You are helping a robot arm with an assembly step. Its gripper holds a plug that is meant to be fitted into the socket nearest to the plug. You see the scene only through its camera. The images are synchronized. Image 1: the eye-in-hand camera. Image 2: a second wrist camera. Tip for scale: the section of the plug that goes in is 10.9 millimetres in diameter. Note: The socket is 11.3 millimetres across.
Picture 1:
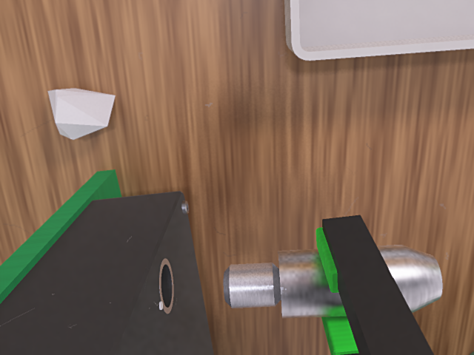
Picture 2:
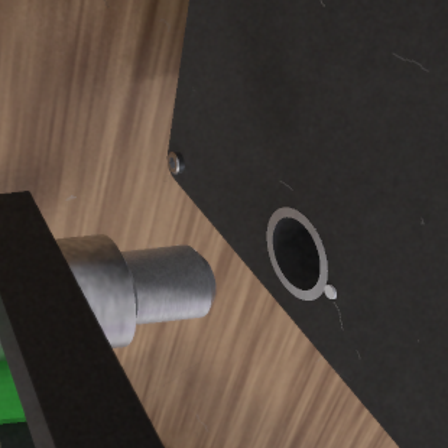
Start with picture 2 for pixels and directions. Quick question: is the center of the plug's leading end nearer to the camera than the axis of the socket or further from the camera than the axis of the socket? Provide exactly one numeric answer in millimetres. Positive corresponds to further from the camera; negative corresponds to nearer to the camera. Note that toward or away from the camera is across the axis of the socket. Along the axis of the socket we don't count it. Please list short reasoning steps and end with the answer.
Picture 2: tip at (201, 279), socket at (295, 253)
Picture 1: tip at (225, 286), socket at (166, 285)
Let g be the gap along the axis, d the offset away from picture 2's camera, and s the offset downward in picture 2
s ≈ 2.0 mm
In picture 2 it looks 12.7 mm out along the axis: 0.86 g + 0.51 d = 12.7
In picture 1 it looks 1.5 mm across the axis (down is positive): -0.98 d - 0.19 s = 1.5
Solving: g = 15.9 mm, d = -1.9 mm
=> -1.9
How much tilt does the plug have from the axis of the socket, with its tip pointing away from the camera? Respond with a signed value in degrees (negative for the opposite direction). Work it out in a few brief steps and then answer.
Tip at (201, 279)
10 mm back along its center line: (136, 286)
If it were straight, that would be at (135, 288)
The difference has a component of 1.0 px nearer to the camera
At about 2.45 px/mm, that's 1.0 / 2.45 = 0.4 mm
Its tail end leans asin(0.4 / 10) = 2° that way, so its tip points further from the camera
=> 2
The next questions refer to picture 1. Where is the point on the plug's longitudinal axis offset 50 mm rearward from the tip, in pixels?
(425, 277)
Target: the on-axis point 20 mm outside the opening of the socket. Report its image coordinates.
(241, 278)
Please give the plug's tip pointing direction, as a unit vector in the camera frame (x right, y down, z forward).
[-1.00, 0.06, 0.07]
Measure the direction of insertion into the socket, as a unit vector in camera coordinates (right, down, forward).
[-0.99, 0.11, 0.08]
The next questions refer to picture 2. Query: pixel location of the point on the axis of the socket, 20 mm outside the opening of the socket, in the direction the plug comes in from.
(166, 270)
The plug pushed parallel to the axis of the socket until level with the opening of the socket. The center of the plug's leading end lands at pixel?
(306, 265)
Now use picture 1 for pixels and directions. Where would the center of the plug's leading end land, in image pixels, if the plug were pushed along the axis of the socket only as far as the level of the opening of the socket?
(164, 291)
